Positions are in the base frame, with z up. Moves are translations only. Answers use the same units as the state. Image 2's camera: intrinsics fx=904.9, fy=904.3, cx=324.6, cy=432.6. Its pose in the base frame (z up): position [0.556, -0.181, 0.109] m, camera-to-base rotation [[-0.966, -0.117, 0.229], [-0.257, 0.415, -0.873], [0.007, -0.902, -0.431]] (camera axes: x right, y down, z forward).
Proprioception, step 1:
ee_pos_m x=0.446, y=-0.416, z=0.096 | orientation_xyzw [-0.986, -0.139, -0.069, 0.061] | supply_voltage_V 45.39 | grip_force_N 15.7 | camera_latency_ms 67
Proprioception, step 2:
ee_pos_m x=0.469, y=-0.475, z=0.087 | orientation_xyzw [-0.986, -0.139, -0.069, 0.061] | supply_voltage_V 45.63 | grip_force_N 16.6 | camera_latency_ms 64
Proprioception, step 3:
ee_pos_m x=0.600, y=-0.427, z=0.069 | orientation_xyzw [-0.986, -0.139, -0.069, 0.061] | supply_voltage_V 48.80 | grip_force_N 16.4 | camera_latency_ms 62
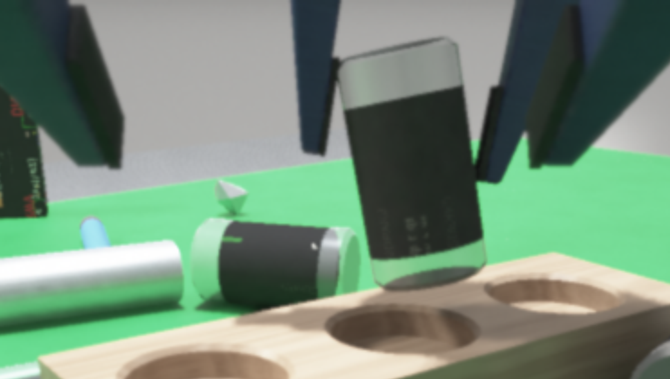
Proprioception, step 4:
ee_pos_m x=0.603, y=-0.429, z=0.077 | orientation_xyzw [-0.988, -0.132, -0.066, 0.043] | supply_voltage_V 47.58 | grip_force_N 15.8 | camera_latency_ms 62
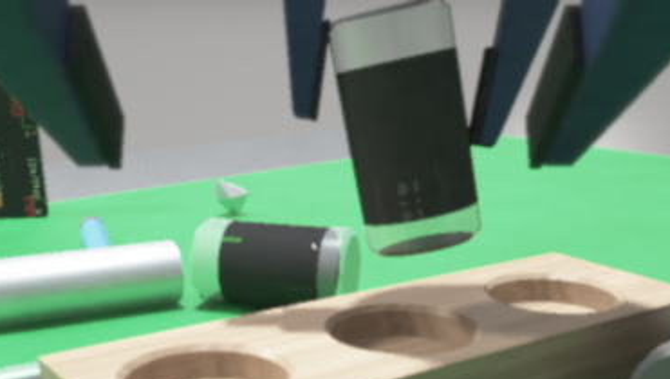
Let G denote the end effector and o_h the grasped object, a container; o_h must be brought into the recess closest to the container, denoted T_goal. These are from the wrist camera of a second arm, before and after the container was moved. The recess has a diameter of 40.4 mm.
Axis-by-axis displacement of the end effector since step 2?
x=0.134, y=0.046, z=-0.010
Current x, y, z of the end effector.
x=0.603, y=-0.429, z=0.077
